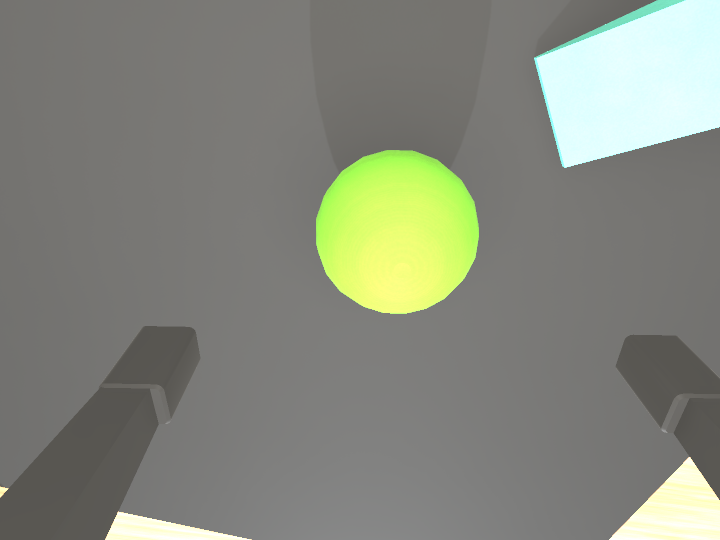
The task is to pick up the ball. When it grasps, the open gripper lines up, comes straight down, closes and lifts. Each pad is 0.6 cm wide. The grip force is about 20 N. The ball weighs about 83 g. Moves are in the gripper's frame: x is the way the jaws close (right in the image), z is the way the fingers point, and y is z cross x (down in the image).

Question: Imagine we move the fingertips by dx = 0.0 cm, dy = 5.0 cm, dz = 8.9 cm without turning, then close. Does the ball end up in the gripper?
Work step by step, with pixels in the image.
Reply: Open fingertips: [285, 311] and [481, 315]
Their height above the table: 4.2 cm
Way in: clear.
The fingers overlap it by 0.3 cm from their tips.
They only catch its edge, so the first finger pushes it aside.
Answer: No.

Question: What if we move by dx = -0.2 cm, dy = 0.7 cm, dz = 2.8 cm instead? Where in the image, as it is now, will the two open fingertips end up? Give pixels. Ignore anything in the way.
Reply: [228, 298] and [550, 303]

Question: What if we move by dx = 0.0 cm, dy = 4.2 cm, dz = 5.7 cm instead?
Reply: [268, 343] and [504, 347]

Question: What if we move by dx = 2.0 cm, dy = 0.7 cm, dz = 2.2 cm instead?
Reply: [314, 313] and [648, 319]

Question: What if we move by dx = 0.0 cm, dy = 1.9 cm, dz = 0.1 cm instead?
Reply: [212, 413] and [593, 419]

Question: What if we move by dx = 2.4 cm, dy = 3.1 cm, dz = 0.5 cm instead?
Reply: [329, 438] and [675, 444]
